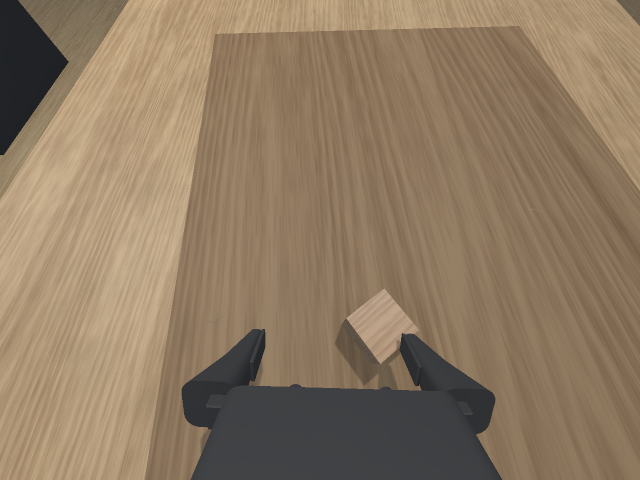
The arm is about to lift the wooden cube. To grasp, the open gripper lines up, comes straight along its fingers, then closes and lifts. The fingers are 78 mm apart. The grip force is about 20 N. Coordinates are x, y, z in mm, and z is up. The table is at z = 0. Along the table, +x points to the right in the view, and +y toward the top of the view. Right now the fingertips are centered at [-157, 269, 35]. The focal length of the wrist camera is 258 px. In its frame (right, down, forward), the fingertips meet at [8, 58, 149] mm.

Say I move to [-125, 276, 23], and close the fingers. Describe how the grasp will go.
It's held firmly, and lifts cleanly.

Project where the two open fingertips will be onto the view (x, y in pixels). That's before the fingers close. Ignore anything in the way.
[321, 327] and [444, 331]
